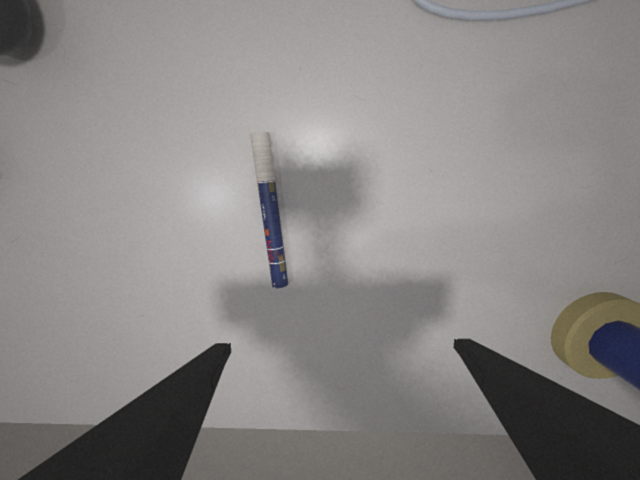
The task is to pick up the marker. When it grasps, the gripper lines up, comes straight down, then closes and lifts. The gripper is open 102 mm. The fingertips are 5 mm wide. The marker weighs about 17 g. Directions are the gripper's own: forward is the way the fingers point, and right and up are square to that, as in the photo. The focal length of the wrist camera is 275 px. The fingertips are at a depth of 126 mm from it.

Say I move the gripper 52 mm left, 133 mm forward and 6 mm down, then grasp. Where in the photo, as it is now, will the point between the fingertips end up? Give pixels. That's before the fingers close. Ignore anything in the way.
(274, 265)

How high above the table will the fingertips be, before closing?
15 mm

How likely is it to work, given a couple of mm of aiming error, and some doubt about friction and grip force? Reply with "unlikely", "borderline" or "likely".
unlikely

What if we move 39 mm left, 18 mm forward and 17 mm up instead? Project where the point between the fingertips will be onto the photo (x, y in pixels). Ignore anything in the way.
(262, 295)

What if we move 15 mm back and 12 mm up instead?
(346, 341)
